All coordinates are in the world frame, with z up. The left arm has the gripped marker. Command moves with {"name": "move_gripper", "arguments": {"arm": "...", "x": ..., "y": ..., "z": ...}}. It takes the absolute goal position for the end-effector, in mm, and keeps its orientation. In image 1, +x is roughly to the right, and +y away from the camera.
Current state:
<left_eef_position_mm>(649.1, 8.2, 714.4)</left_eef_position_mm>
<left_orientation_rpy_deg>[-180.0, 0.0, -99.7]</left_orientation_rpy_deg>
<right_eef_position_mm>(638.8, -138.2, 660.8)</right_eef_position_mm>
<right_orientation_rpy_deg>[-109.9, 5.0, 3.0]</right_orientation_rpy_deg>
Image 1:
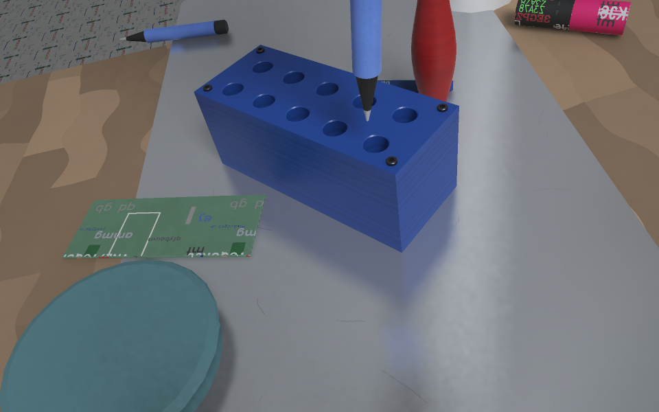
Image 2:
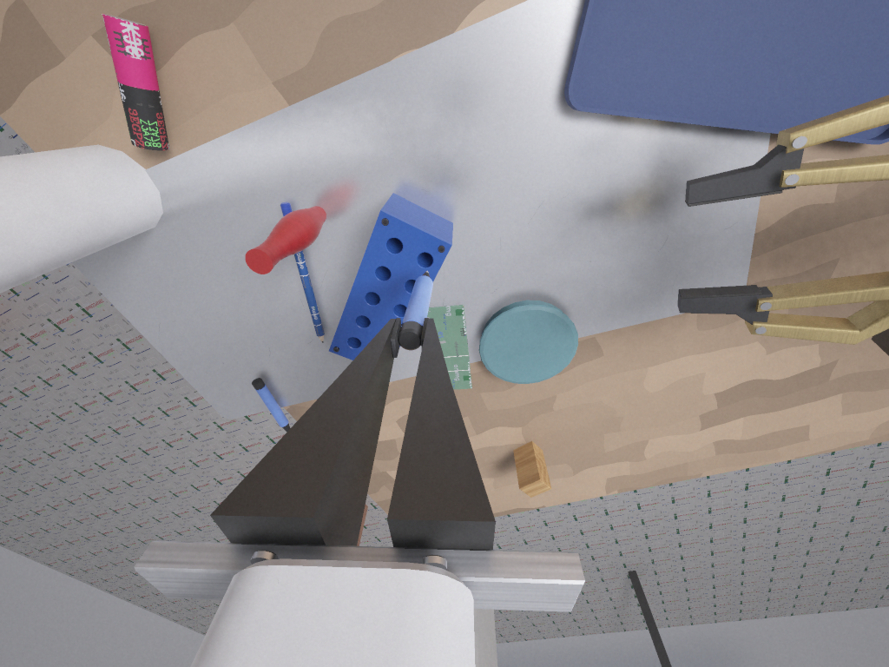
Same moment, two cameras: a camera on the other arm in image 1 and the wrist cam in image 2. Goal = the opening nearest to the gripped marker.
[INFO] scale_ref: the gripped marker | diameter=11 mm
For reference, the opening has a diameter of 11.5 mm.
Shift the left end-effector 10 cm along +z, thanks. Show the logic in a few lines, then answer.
Now at (649.1, 8.2, 714.4)
Move by (0.0, 0.0, 100.0)
x: 649.1 + 0.0 = 649.1
y: 8.2 + 0.0 = 8.2
z: 714.4 + 100.0 = 814.4
Final answer: {"name": "move_gripper", "arguments": {"arm": "left", "x": 649.1, "y": 8.2, "z": 814.4}}

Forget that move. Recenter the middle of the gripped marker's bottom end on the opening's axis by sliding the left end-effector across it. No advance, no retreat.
{"name": "move_gripper", "arguments": {"arm": "left", "x": 651.3, "y": 10.6, "z": 714.4}}
